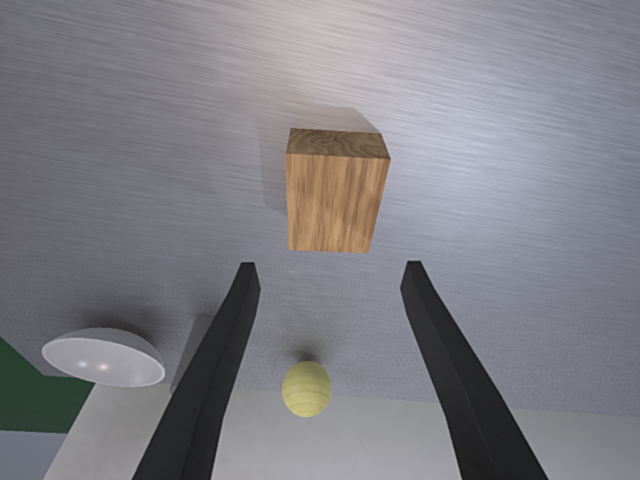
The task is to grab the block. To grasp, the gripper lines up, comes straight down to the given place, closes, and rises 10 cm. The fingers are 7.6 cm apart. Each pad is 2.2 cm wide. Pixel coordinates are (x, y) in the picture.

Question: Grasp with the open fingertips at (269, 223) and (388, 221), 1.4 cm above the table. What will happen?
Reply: It's held firmly, and lifts cleanly.
